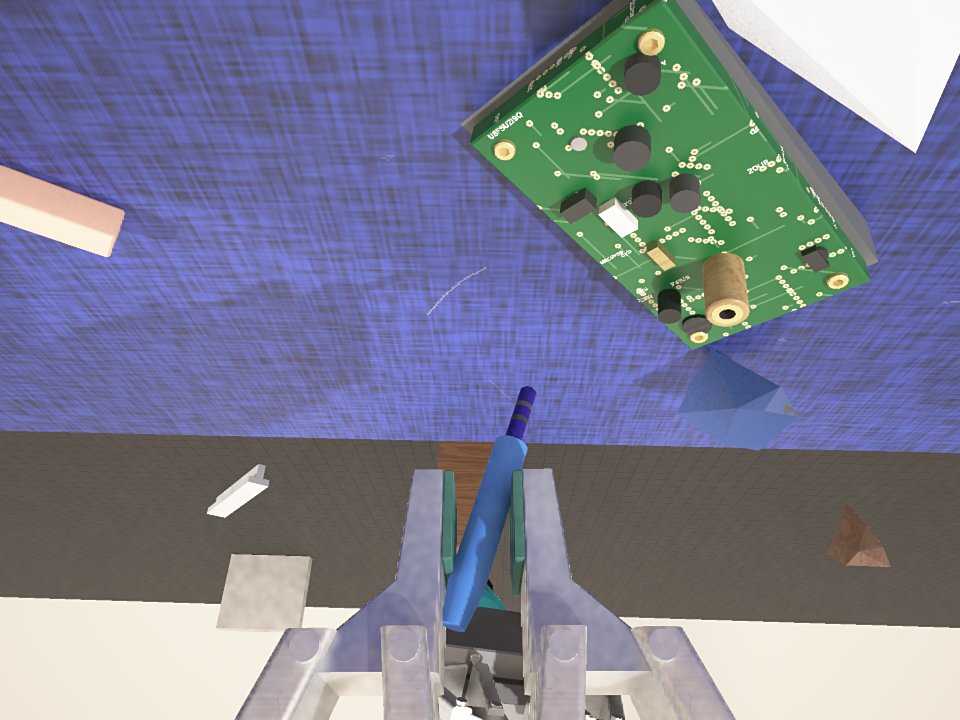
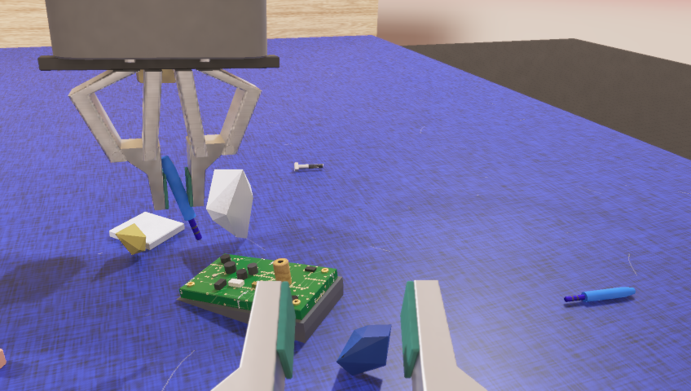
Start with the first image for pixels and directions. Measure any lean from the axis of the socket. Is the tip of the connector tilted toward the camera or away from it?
away
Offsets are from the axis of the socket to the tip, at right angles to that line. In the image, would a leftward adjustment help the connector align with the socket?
No
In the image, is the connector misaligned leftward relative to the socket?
Yes
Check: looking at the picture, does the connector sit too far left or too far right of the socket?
Too far left
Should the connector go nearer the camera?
No
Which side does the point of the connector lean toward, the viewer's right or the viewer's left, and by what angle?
The viewer's right, 8.8°
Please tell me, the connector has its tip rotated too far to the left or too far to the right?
Too far to the right.
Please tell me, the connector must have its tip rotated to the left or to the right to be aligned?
To the left.
